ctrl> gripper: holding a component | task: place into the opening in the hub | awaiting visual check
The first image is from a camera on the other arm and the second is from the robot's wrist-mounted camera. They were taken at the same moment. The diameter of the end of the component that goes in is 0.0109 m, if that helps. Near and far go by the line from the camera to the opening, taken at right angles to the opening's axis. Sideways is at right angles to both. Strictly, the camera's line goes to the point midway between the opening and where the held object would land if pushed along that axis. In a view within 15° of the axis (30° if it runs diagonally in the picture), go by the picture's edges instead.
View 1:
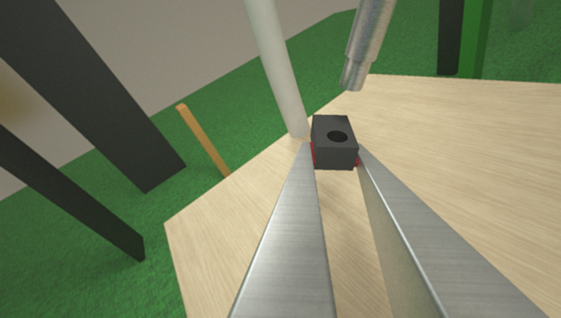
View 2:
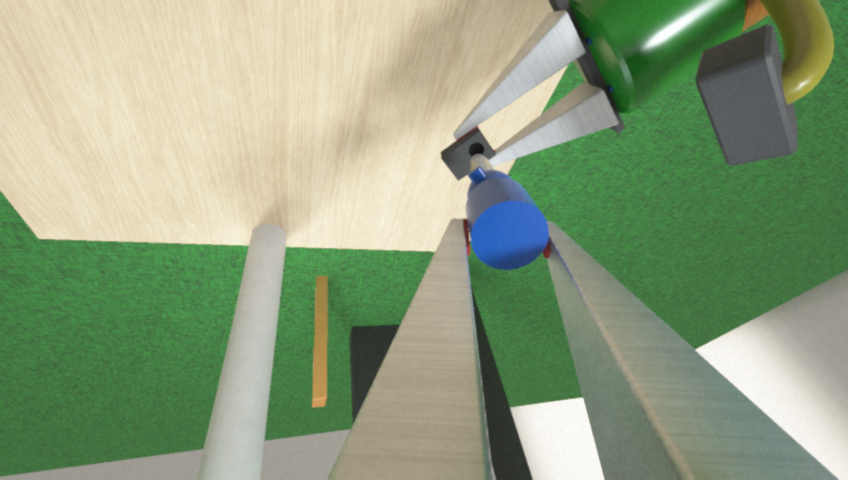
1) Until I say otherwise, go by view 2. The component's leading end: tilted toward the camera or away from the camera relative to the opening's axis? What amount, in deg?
Away, 5.9 degrees

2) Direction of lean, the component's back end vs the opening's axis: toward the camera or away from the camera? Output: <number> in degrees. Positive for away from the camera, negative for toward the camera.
-5.9

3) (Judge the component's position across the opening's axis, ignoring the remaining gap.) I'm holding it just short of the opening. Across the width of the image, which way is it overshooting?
To the left.

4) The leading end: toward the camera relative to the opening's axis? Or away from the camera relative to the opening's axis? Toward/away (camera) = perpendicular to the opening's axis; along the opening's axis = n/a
Toward
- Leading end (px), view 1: (350, 86)
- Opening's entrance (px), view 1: (337, 136)
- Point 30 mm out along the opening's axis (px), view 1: (347, 83)
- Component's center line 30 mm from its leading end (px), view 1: (373, 13)
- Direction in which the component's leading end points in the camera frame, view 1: [-0.10, 0.75, 0.66]
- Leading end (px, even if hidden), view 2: (478, 162)
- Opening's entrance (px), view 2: (476, 150)
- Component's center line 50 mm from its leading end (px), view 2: (488, 185)
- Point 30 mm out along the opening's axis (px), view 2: (482, 164)
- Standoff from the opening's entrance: 27.7 mm
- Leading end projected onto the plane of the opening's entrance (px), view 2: (473, 149)
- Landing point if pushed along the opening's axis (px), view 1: (340, 134)

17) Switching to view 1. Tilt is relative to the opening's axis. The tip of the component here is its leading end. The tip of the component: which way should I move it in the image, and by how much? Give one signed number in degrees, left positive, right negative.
-5.9°
